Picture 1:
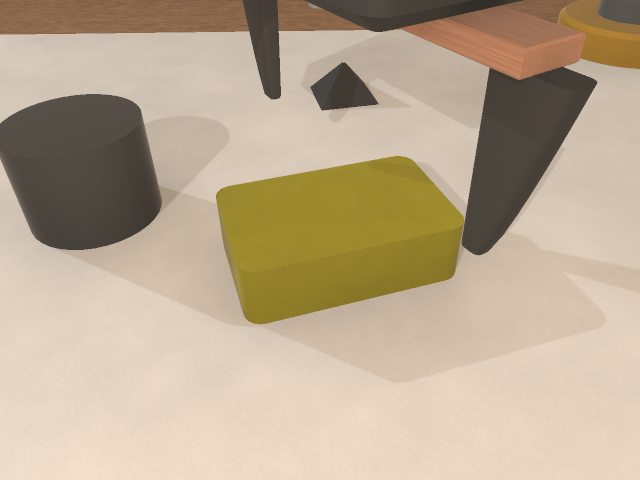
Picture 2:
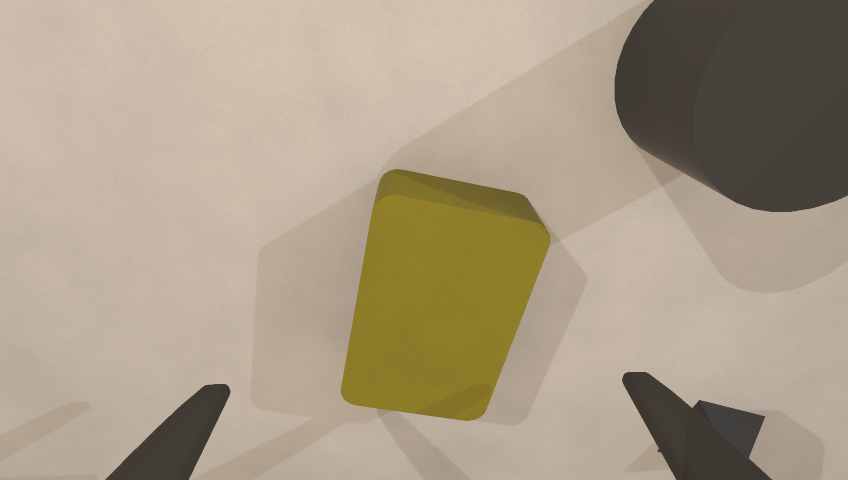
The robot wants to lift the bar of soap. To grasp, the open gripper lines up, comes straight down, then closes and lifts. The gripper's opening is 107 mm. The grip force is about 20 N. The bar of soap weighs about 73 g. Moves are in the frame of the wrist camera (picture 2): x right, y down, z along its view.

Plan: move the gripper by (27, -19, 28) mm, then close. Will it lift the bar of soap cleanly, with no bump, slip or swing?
Yes

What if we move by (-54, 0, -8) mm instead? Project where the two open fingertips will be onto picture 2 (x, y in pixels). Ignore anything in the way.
(2, 399) and (423, 387)

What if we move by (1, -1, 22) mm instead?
(264, 361) and (594, 352)

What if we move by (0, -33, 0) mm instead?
(229, 266) and (622, 255)

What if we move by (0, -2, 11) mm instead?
(246, 370) and (605, 359)

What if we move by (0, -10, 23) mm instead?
(261, 334) and (590, 324)

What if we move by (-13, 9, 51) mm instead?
(256, 367) and (530, 359)
